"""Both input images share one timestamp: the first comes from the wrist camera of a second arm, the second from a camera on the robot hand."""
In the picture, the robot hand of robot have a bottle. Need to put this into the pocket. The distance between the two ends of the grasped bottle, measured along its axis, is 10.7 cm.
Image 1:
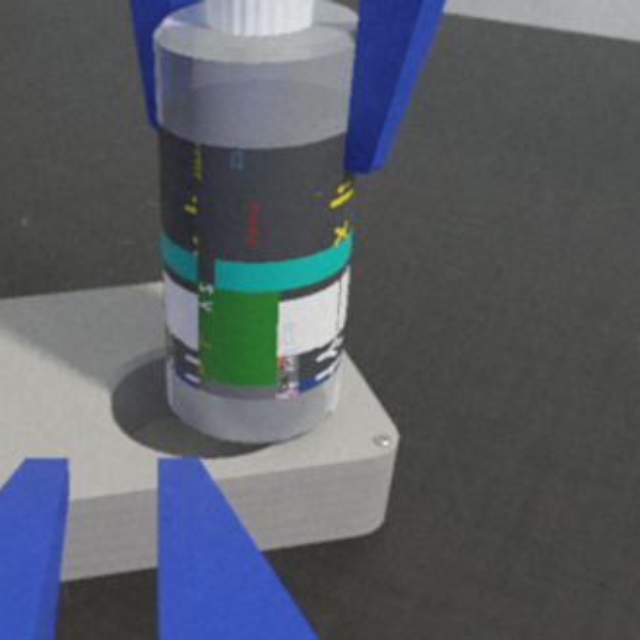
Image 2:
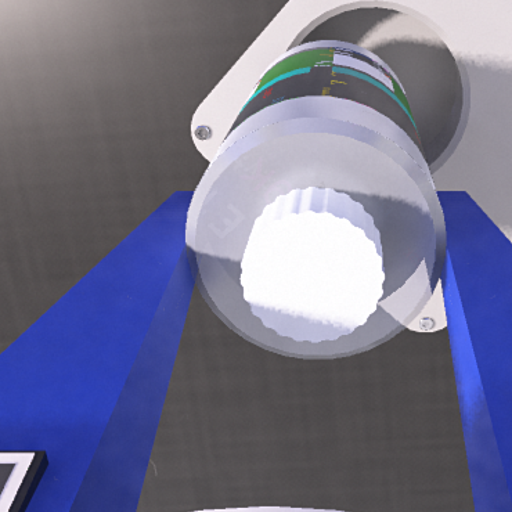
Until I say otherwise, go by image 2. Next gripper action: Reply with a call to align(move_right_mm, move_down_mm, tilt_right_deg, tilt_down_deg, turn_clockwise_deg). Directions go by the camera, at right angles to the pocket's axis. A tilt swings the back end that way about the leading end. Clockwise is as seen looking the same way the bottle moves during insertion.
align(11.9, -5.2, -3, 0, 0)
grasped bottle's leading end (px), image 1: (252, 398)
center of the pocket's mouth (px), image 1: (204, 396)
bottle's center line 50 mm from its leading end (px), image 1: (255, 221)
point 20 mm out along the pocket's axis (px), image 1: (206, 332)
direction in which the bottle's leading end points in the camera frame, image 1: [0.04, 0.79, 0.62]
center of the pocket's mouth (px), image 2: (371, 101)
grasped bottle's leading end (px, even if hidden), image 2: (329, 120)
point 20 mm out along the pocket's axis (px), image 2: (370, 118)
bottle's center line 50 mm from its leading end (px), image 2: (323, 172)
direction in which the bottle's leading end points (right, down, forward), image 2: [0.00, -0.34, 0.94]
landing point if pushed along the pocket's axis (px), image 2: (329, 119)
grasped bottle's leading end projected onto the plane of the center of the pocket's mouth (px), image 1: (252, 402)
